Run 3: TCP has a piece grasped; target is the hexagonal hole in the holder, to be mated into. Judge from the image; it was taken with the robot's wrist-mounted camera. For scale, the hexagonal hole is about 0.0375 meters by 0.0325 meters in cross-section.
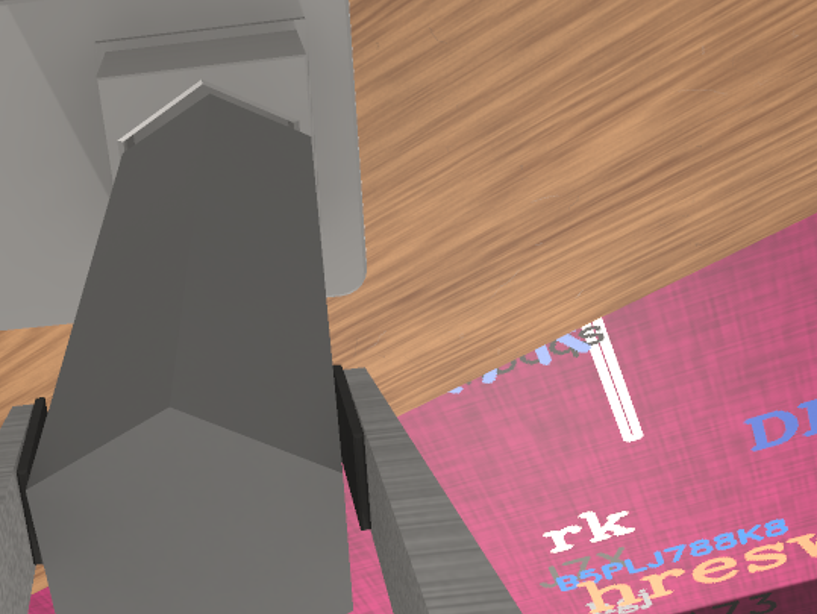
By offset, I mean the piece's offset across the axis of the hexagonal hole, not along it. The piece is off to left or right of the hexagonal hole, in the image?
Right

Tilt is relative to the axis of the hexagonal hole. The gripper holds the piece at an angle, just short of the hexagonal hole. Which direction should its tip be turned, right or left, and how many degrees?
Left, 3 degrees

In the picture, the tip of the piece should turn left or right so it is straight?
left

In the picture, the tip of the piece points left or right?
right

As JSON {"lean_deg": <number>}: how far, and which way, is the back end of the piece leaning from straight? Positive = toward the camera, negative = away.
{"lean_deg": -6}

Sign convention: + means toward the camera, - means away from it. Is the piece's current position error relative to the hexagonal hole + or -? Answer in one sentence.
The error is +.

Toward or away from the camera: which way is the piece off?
Toward the camera
